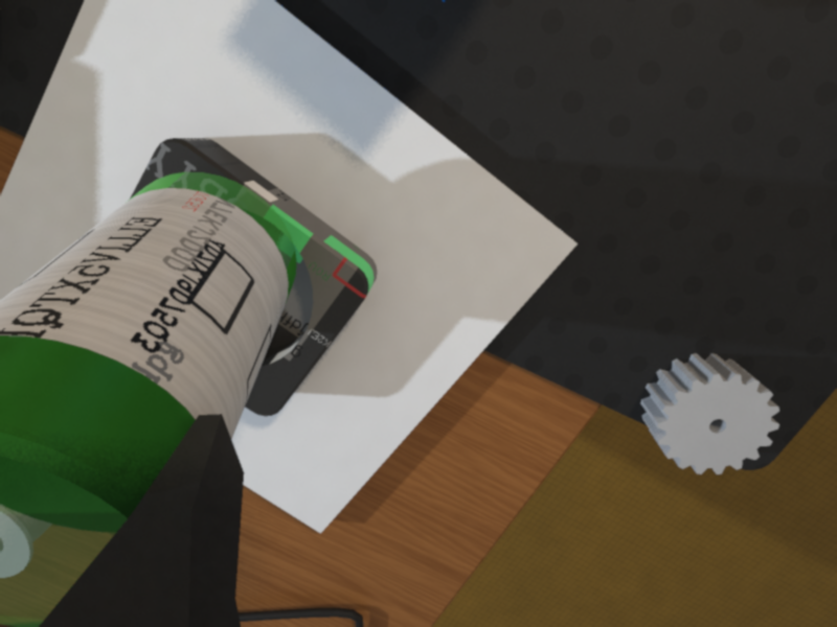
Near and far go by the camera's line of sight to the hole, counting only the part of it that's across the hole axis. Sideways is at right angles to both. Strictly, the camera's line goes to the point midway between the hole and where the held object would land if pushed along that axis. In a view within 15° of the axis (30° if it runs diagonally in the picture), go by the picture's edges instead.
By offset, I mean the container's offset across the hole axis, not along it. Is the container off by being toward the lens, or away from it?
Toward the lens, 7.8 mm.
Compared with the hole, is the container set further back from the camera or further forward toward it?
Further forward
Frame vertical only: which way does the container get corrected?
Toward the bottom
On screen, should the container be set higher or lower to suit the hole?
lower
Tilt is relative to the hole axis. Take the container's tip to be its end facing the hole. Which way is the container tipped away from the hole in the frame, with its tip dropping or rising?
rising
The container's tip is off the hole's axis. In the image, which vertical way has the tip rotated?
Up
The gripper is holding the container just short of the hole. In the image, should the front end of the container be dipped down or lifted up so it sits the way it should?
down
